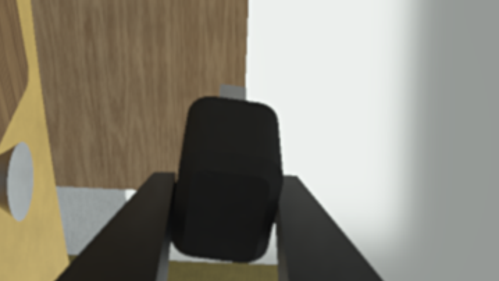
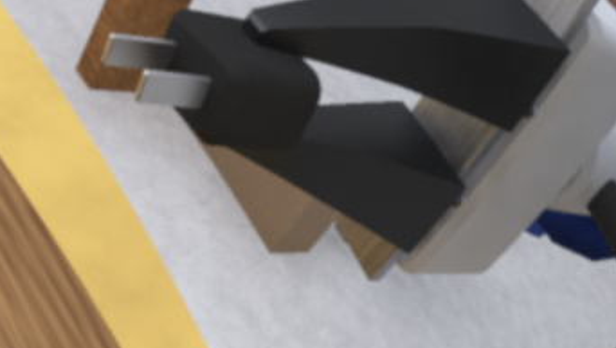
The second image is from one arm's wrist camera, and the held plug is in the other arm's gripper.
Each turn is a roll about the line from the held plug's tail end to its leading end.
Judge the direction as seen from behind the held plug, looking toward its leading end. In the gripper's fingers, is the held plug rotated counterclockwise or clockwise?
clockwise
